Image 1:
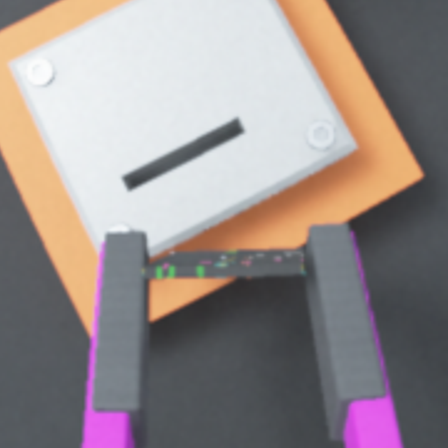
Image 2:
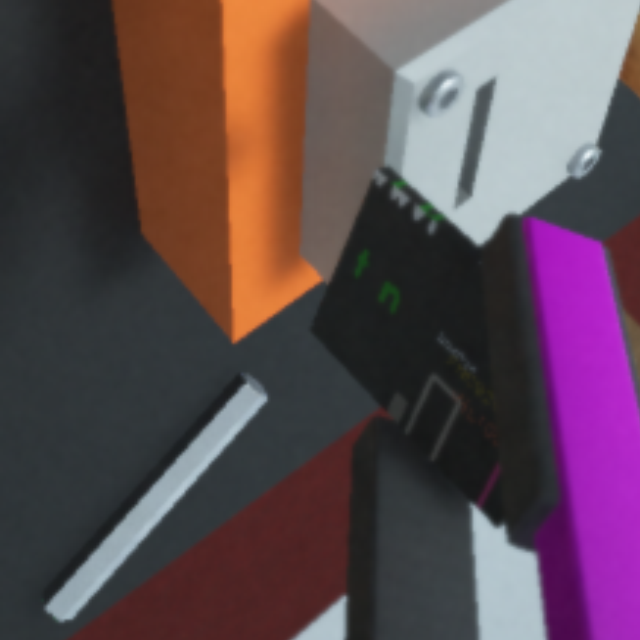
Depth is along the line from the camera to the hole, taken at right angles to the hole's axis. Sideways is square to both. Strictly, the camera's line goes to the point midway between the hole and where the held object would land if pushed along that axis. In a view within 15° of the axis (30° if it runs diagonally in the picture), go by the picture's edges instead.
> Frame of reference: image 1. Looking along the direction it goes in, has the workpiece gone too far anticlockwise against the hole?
No
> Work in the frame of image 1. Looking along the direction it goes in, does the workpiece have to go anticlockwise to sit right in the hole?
Yes
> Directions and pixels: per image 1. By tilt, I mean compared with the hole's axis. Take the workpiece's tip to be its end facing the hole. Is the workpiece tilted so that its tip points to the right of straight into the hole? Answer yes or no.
yes
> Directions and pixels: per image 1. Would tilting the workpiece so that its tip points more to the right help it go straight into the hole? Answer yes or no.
no
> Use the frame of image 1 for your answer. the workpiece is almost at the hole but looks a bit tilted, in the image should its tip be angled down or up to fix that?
its tip should be angled down.
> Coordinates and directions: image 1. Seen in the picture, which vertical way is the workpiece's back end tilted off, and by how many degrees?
Down, 2.7°
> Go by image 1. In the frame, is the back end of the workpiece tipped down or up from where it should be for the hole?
down
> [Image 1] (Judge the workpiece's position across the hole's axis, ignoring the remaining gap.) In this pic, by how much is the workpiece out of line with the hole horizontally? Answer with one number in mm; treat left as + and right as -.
-11 mm
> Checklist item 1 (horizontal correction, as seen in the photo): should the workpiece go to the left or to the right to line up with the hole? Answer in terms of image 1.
Left
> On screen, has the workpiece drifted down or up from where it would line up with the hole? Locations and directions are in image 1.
Down
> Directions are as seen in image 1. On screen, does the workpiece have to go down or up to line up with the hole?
Up
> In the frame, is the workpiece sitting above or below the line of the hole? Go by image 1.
Below
